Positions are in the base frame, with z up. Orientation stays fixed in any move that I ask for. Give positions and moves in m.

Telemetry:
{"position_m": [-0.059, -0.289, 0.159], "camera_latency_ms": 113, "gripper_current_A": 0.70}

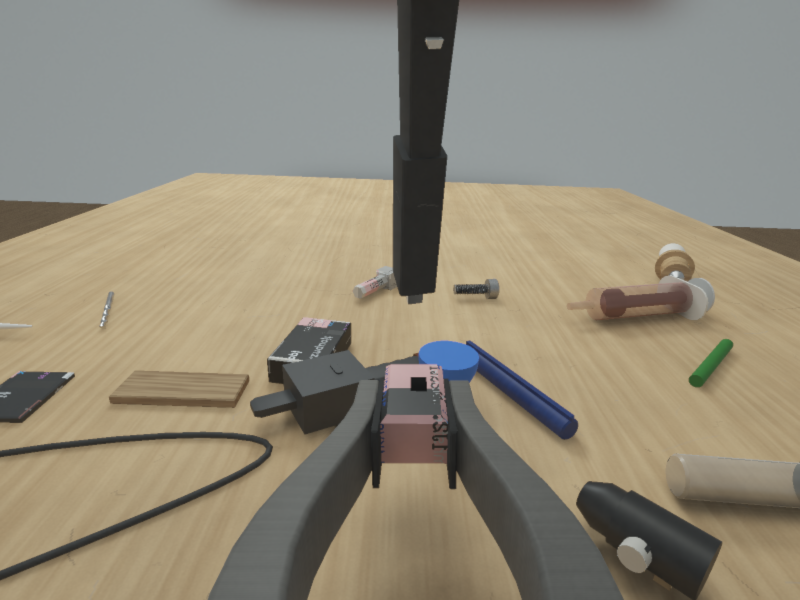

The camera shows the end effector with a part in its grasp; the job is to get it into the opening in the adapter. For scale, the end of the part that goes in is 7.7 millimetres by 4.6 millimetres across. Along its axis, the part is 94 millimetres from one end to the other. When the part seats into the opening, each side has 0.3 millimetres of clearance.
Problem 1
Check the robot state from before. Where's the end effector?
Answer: [-0.059, -0.289, 0.159]
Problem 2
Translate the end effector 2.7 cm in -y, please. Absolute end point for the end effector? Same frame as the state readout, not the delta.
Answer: [-0.059, -0.316, 0.159]
